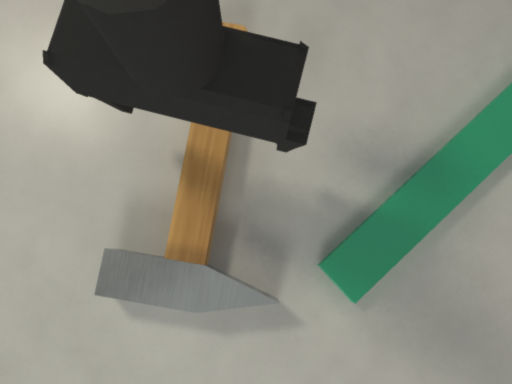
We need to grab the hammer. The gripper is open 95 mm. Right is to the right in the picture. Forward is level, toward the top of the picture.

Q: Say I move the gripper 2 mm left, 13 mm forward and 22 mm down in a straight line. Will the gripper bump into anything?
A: No.
